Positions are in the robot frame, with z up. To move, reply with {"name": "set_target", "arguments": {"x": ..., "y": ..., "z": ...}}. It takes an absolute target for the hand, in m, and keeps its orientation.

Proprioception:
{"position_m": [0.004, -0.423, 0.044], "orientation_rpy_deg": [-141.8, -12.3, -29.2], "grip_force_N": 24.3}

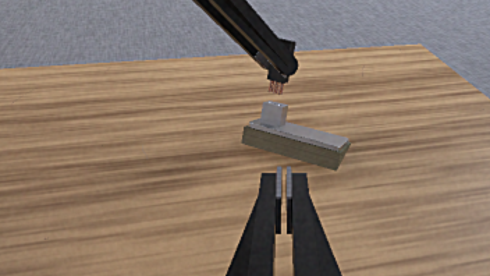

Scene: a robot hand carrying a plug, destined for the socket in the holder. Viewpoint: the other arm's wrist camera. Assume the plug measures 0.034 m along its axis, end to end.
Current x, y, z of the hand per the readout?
[0.004, -0.423, 0.044]

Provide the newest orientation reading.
[-141.8, -12.3, -29.2]

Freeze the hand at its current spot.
{"name": "set_target", "arguments": {"x": 0.004, "y": -0.423, "z": 0.044}}
